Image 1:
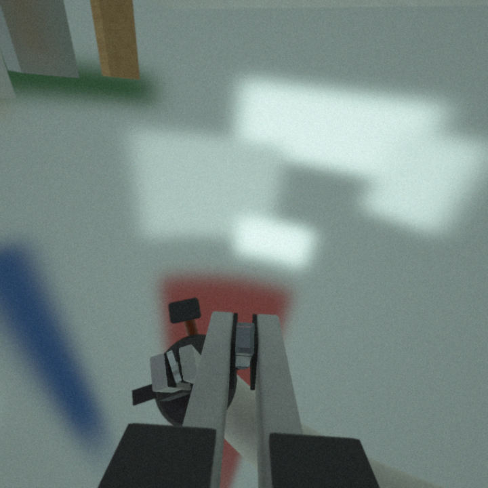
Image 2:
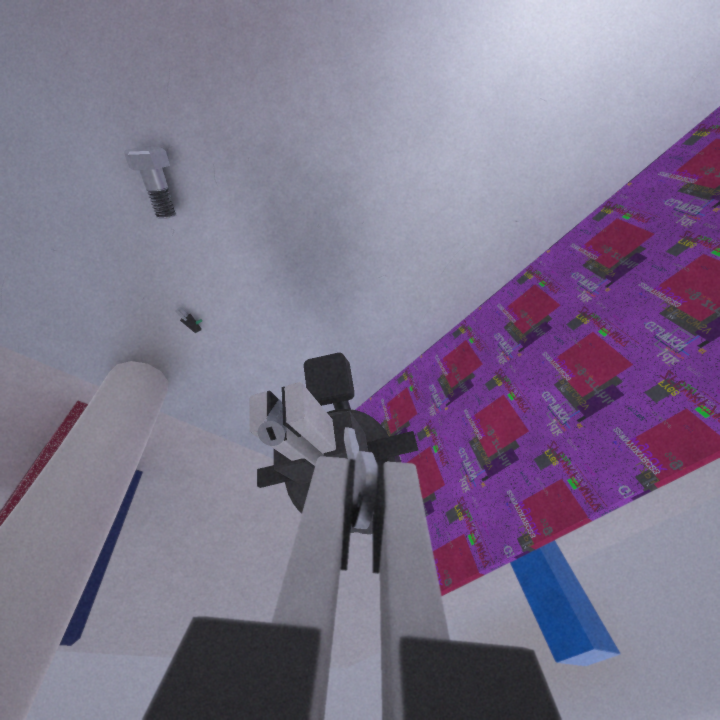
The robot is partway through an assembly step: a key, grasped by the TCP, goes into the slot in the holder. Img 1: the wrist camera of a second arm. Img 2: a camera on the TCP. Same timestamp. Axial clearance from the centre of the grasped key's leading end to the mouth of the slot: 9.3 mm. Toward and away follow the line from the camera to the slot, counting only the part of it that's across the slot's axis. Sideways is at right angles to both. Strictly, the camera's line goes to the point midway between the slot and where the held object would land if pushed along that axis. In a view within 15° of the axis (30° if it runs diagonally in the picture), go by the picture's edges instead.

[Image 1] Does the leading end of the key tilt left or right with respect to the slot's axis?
Right

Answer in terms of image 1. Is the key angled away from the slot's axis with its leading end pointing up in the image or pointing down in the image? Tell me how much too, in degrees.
0°

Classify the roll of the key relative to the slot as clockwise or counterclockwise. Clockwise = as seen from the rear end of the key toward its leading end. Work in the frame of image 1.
Clockwise

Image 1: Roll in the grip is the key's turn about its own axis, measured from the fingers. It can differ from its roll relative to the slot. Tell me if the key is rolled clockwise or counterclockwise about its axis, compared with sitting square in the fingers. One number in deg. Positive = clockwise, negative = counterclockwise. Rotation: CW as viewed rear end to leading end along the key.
9
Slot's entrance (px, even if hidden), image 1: [242, 354]
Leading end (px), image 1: [171, 358]
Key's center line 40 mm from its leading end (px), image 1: [173, 366]
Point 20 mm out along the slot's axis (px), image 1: [241, 360]
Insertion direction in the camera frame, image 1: [0.01, -0.55, -0.84]
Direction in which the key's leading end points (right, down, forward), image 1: [0.19, -0.53, -0.83]
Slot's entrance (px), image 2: [271, 433]
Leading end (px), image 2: [347, 429]
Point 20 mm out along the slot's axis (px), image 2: [256, 458]
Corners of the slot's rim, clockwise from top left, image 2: [265, 427], [271, 426], [276, 439], [270, 440]
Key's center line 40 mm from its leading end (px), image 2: [362, 487]
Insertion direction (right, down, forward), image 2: [0.05, -0.27, 0.96]
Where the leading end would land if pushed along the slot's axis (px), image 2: [349, 419]
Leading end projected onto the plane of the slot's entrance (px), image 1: [166, 356]
